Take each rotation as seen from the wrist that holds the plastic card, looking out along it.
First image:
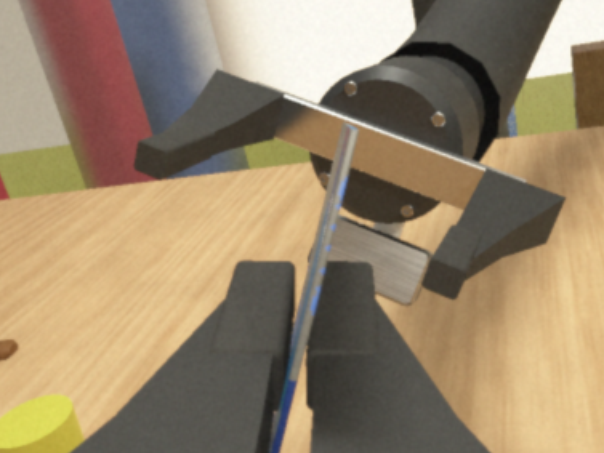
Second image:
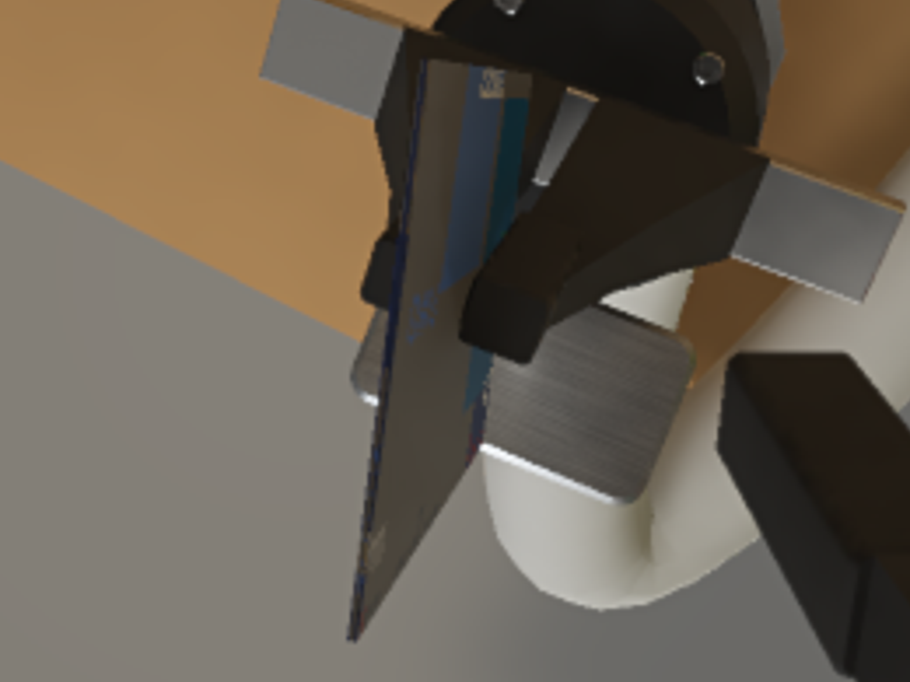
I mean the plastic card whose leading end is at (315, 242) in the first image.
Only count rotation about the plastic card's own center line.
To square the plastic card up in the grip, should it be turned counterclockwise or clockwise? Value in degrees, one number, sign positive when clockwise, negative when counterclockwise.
-13
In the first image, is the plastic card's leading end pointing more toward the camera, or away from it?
Away
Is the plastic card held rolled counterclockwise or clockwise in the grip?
Clockwise
